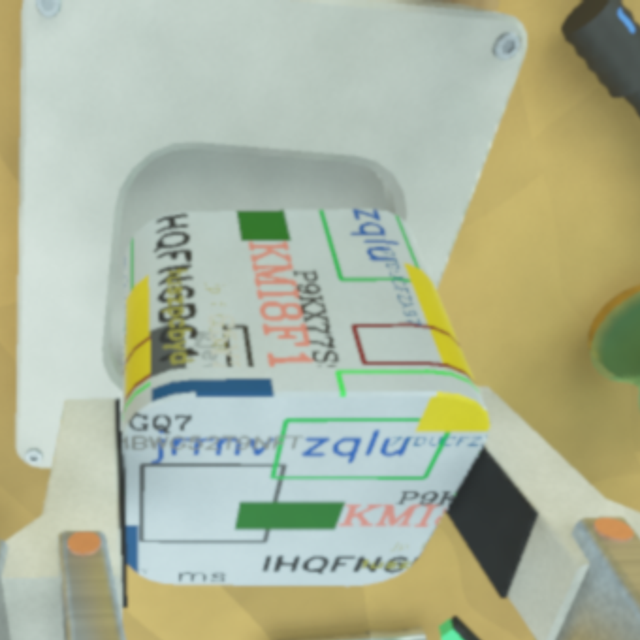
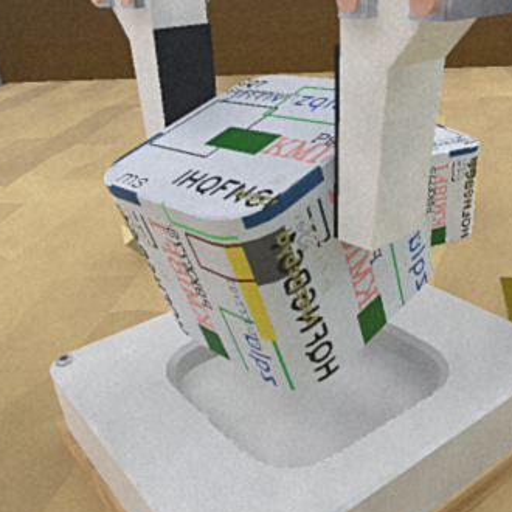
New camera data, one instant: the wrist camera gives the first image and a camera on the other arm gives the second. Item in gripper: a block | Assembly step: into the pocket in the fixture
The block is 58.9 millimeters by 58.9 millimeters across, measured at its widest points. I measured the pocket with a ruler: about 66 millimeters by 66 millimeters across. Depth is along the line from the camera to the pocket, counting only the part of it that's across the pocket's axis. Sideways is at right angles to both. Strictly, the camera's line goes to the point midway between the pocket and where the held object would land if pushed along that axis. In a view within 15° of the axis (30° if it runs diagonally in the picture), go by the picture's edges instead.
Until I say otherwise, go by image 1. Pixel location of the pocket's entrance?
[245, 293]

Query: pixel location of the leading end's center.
[255, 325]

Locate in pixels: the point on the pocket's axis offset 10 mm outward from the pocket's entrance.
[251, 310]

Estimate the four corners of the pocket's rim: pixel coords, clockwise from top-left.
[129, 145], [415, 170], [337, 411], [104, 395]

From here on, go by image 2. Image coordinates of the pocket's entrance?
[303, 364]

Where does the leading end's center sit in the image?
[302, 294]

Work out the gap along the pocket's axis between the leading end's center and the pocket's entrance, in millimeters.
22.5 mm

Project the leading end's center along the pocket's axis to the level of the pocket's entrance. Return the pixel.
[306, 358]

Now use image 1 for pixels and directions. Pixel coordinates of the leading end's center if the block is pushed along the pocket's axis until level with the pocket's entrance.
[240, 285]

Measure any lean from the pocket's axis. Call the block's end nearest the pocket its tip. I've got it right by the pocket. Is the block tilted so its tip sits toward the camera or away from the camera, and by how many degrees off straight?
Tip toward the camera, 12°

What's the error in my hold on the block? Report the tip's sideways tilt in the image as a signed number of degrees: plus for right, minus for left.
8°

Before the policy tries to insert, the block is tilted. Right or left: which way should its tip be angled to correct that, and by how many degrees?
Left, 8 degrees

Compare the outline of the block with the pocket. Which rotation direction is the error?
Counterclockwise

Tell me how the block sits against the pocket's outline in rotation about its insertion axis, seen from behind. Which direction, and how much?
Counterclockwise, 6 degrees

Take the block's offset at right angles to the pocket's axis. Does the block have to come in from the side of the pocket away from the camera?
No

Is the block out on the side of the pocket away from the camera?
No

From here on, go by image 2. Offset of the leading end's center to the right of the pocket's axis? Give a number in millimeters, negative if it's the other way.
0.8

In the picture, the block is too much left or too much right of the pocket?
Too much right
